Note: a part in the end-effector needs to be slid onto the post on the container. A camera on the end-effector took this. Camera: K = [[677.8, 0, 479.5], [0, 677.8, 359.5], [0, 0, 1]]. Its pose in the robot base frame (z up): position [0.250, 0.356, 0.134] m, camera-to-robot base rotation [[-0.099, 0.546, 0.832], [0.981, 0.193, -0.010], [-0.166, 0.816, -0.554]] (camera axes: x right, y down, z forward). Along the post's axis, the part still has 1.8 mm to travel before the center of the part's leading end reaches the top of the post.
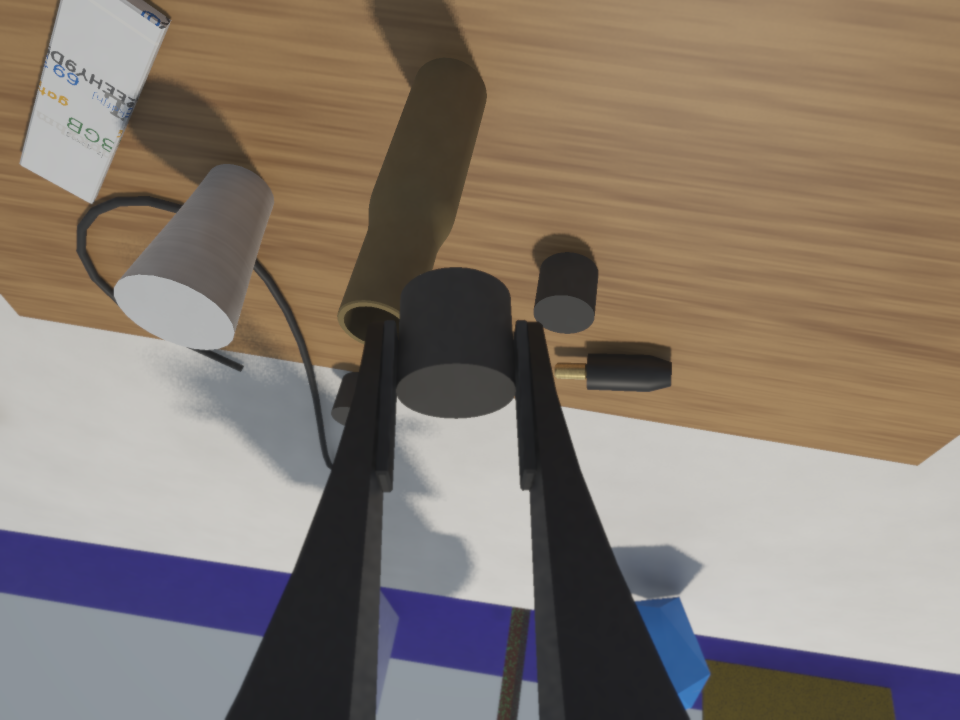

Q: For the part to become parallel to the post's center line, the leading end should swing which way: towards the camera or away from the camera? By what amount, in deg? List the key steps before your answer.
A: Leading end at [455, 299]
10 mm back along its center line: [456, 356]
If it were straight, that would be at [442, 352]
The difference has a component of 0.9 px away from the camera
At about 3.82 px/mm, that's 0.9 / 3.82 = 0.2 mm
Its tail end leans asin(0.2 / 10) = 1° that way, so its leading end points towards the camera
Answer: 1 deg away

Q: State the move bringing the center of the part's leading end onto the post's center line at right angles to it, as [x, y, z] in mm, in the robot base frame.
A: [13.9, -13.4, 0.0]

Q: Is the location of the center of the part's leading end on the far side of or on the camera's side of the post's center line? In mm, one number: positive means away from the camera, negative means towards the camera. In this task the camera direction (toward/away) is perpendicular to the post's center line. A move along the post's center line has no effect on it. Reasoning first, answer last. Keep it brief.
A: Leading end at [455, 299], post at [375, 327]
Gap along the axis ≈ 1.8 mm
Pushed straight on, it lands at [457, 291]
Its miss has a component of 57.2 px towards the camera
Scale that way ≈ 3.63 px/mm
Offset = 57.2 / 3.63 = 15.8 mm
Answer: -15.8

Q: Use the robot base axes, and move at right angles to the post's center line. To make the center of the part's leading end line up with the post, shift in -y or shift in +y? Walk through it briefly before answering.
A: Move right ≈ -11.3 mm, along [0.15, 0.99, 0.00]
Move away from the camera ≈ 15.7 mm, along [0.99, -0.15, 0.00]
y: -11.3 × 0.99 + 15.7 × -0.15 = -13.5 mm
Answer: -y

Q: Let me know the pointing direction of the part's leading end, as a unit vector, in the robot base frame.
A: [-0.05, -0.19, -0.98]

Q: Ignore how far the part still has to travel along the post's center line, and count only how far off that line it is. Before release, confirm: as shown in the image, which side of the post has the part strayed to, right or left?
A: Right

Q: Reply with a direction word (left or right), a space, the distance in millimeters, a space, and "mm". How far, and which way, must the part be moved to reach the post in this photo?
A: left 11.3 mm

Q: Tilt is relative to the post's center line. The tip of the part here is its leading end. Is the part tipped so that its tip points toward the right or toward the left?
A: Its tip points toward the left.

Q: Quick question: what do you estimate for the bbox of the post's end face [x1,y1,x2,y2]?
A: [336, 301, 414, 350]

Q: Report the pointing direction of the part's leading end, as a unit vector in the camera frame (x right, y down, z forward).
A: [-0.02, -0.87, 0.50]

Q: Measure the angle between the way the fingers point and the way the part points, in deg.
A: 0

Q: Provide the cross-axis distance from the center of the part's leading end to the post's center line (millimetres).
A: 19.3
